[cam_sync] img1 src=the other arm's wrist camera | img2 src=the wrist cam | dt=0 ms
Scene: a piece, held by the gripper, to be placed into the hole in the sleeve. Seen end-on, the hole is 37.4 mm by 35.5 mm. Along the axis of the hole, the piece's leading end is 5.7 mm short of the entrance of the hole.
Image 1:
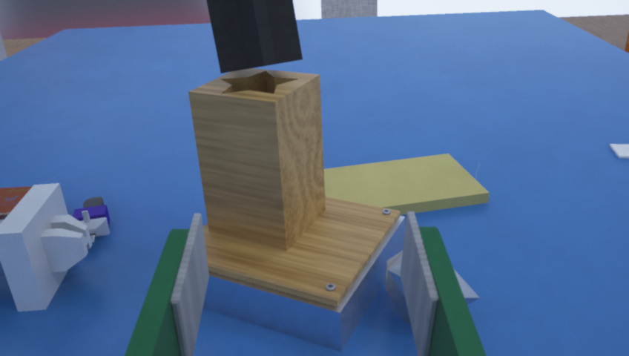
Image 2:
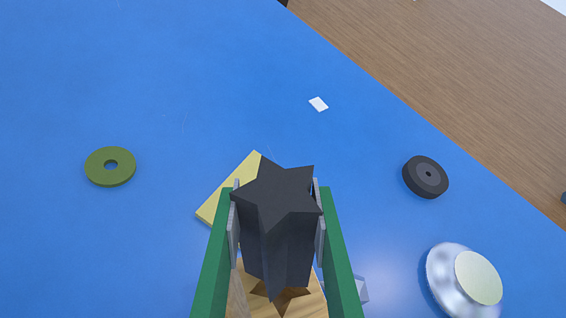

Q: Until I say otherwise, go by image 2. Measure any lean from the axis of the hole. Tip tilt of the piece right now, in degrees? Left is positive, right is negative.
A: -15°
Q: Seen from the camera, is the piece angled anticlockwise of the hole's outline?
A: No
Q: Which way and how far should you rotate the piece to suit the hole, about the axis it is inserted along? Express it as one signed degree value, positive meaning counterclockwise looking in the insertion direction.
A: +17°
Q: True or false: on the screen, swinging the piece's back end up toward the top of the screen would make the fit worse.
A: True
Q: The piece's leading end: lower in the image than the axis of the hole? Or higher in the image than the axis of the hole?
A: higher
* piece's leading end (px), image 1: [261, 66]
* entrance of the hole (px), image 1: [256, 82]
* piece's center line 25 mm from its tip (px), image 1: [250, 9]
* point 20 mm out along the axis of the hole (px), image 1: [251, 37]
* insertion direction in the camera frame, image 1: [0.04, 0.90, 0.44]
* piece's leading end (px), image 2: [278, 269]
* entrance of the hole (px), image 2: [280, 282]
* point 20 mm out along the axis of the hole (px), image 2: [290, 272]
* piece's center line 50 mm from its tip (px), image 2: [278, 228]
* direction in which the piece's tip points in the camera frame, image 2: [-0.01, 0.64, 0.77]
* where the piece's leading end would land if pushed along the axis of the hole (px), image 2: [275, 272]
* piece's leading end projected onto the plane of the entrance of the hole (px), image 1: [262, 78]
